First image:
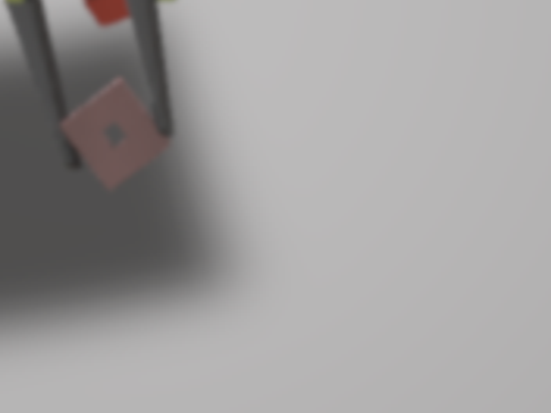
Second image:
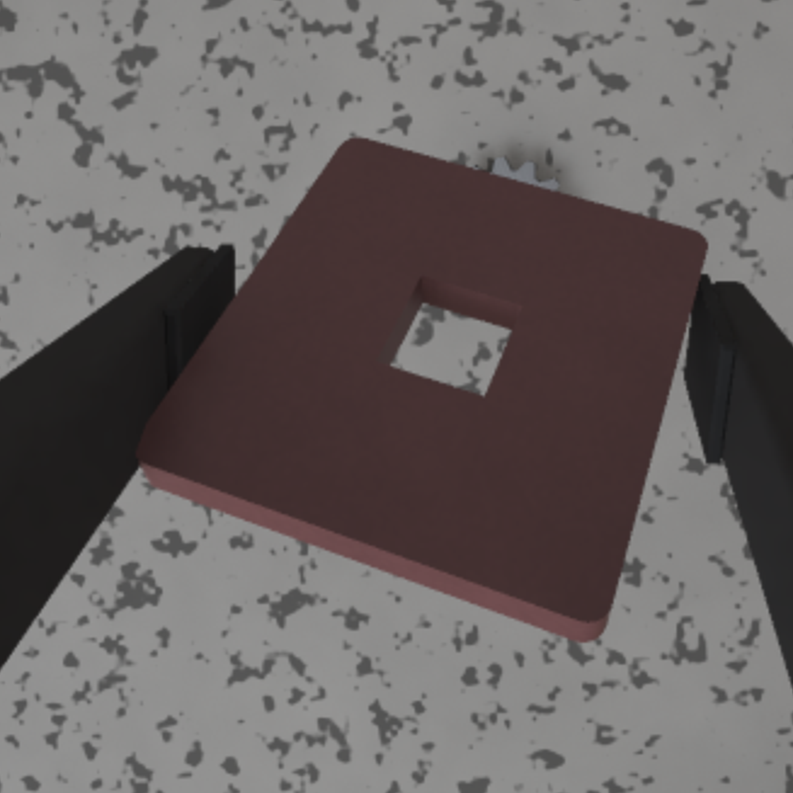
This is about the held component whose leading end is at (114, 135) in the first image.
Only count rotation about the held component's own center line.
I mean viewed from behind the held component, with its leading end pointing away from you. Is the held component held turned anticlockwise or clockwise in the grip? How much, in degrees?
16° clockwise
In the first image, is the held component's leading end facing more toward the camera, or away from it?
toward
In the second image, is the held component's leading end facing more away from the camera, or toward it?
away
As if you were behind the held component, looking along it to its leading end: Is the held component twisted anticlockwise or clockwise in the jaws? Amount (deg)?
16° clockwise
